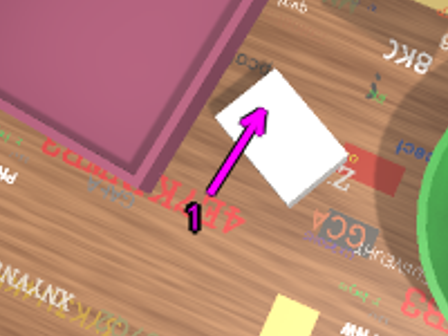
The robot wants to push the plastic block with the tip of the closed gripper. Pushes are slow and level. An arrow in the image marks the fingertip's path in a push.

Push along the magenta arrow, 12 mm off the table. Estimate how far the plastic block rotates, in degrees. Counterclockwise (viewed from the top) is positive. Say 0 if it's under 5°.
-36
